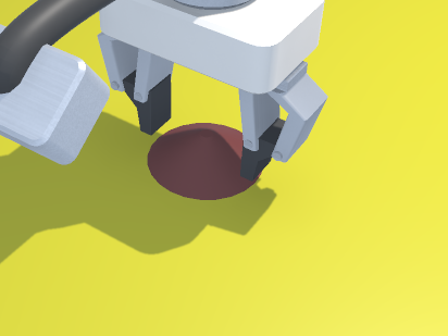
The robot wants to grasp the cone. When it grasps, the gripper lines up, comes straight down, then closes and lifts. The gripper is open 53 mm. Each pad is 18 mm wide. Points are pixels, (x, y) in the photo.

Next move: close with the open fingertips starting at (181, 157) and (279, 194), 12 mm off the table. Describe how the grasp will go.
A finger hits the cone on the way in.
